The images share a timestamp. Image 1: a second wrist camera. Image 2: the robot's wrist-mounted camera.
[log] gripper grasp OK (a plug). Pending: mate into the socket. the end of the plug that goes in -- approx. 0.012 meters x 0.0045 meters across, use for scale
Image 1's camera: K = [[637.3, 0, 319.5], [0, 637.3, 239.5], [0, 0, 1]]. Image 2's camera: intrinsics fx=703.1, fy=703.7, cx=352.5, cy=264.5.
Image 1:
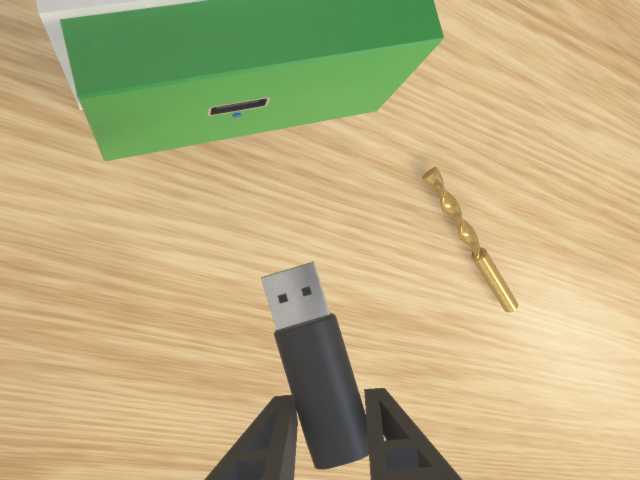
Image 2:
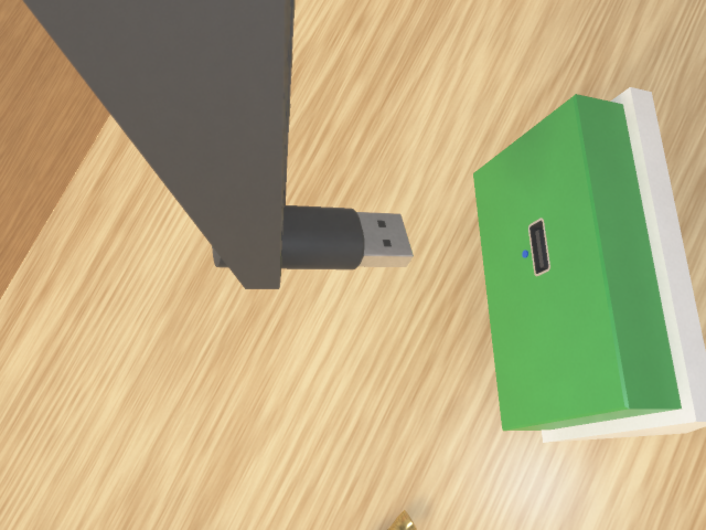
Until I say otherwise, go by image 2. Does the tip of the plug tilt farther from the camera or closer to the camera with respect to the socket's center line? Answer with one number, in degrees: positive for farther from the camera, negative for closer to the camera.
-0.9

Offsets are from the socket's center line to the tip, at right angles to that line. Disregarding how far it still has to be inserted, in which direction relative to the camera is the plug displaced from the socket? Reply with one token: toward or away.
toward

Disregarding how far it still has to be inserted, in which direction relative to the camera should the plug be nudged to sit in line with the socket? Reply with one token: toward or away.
away

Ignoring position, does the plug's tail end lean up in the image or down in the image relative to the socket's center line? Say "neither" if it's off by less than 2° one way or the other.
Down

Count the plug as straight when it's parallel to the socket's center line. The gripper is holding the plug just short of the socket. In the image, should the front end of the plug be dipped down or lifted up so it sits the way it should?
down

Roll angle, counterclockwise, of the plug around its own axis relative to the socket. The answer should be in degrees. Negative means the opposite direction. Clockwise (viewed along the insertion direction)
16.6

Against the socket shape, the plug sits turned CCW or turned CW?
CCW
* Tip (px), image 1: (287, 269)
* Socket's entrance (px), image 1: (238, 106)
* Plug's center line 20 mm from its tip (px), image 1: (314, 357)
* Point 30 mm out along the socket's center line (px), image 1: (271, 237)
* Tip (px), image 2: (404, 240)
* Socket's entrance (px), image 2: (539, 247)
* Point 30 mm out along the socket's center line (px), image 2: (432, 235)
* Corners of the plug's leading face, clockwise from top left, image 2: (401, 213), (414, 256), (406, 268), (394, 225)
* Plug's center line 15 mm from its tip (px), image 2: (341, 238)
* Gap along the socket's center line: 37.5 mm
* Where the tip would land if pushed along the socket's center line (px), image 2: (540, 254)
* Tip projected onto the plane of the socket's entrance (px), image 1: (246, 105)
